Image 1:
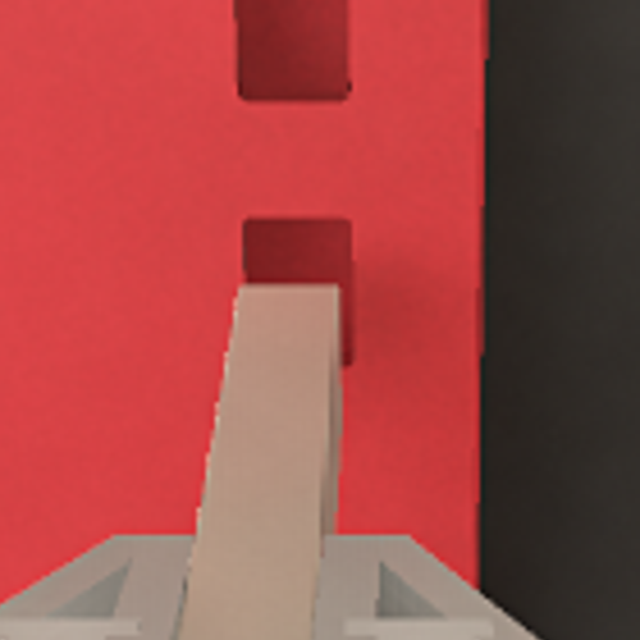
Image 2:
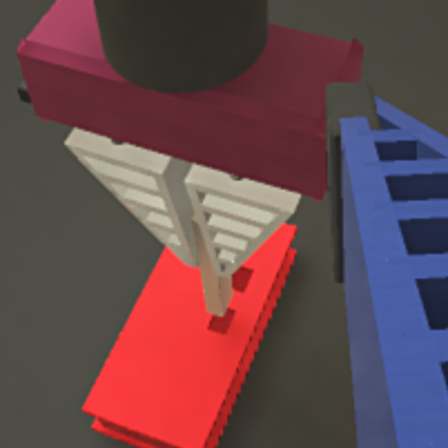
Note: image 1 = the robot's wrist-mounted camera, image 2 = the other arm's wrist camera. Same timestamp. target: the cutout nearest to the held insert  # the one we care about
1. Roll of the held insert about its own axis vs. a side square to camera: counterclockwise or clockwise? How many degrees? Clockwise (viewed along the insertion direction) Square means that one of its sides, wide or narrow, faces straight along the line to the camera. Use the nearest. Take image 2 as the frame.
clockwise, 29°
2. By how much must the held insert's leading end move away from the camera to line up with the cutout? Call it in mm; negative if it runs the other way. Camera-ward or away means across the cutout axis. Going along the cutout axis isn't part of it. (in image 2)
-0.4
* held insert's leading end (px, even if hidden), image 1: (291, 355)
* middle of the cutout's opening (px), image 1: (298, 294)
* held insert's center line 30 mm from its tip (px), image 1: (265, 581)
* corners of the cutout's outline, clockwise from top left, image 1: (241, 216), (352, 216), (354, 369), (246, 369)
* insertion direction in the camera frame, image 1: [0.00, -0.47, 0.88]
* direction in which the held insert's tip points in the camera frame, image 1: [0.00, -0.47, 0.88]
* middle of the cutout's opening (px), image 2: (221, 319)
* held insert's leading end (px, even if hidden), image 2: (220, 303)
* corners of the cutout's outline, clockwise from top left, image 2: (217, 304), (236, 310), (225, 335), (206, 329)
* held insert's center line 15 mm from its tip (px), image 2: (217, 282)
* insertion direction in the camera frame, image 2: [-0.02, 0.70, 0.71]
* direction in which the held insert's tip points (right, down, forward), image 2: [-0.02, 0.70, 0.71]
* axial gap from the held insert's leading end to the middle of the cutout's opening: 11.6 mm
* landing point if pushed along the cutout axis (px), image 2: (222, 318)
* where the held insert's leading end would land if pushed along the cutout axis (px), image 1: (299, 288)
